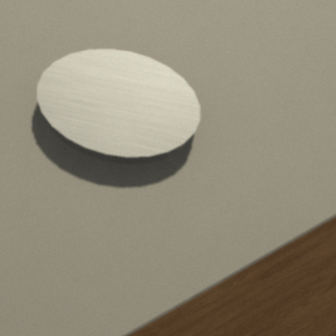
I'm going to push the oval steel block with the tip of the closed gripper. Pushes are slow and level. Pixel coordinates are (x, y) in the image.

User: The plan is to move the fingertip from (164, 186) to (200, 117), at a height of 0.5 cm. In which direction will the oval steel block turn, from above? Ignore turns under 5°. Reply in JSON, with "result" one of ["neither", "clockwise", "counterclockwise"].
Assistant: {"result": "counterclockwise"}
